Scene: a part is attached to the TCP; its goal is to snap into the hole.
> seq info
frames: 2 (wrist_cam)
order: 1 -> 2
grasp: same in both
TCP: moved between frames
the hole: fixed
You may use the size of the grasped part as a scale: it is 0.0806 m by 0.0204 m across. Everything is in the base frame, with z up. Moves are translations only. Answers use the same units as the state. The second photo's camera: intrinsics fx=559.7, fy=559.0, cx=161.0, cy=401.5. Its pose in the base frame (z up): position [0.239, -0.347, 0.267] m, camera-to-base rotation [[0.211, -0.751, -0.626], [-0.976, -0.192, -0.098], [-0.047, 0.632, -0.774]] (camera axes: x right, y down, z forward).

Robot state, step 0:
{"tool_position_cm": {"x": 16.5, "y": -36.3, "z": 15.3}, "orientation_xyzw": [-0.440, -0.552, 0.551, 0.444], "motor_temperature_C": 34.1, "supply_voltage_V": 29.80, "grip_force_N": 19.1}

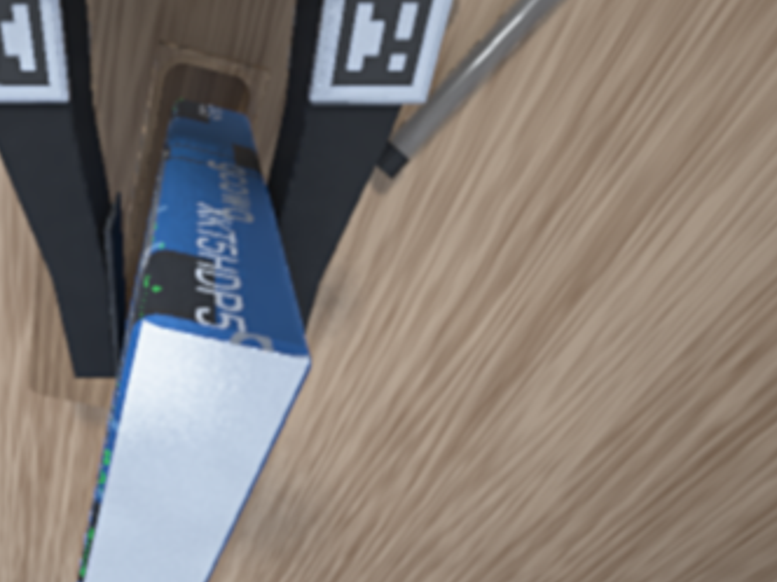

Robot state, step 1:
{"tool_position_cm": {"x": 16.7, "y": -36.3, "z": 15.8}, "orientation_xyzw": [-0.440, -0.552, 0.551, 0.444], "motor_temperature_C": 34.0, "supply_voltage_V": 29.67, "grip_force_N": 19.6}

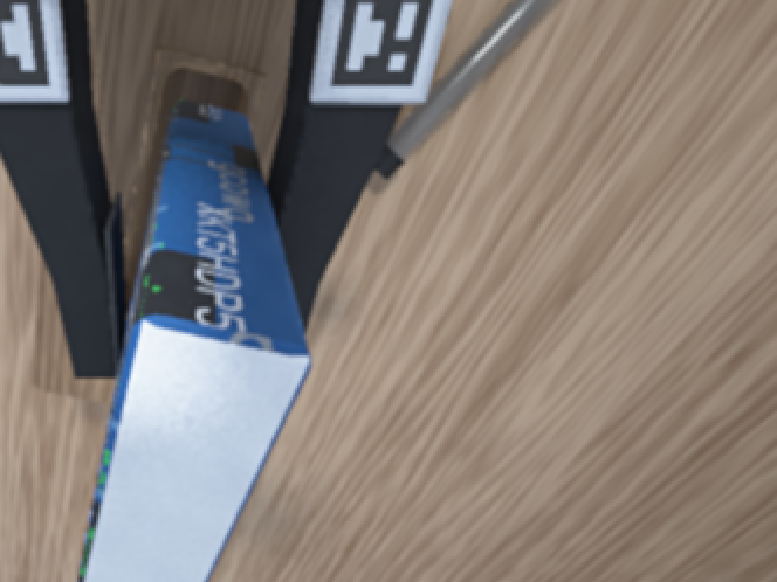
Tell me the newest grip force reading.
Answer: 19.6 N

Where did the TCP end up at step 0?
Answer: {"x": 16.5, "y": -36.3, "z": 15.3}
